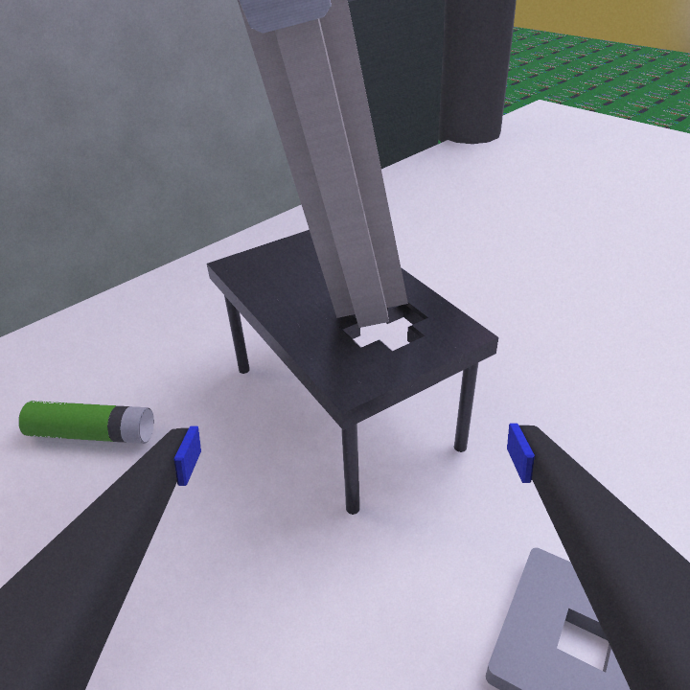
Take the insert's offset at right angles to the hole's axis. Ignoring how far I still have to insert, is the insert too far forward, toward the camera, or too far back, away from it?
It's too far back.
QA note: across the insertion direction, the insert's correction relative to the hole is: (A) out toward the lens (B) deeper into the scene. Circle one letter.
A
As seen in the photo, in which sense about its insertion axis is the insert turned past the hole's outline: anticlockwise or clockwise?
clockwise
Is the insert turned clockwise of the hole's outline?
Yes.
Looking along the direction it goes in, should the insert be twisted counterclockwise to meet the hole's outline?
Yes.
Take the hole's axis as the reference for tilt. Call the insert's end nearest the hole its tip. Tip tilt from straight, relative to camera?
5° away from the camera.
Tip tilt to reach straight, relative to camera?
5° toward the camera.
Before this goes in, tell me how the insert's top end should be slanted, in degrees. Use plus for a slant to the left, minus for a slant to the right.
-11°
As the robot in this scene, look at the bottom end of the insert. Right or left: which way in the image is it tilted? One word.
right
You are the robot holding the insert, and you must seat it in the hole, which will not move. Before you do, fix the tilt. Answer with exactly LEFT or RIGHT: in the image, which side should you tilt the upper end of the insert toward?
RIGHT
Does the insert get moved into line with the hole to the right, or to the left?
right
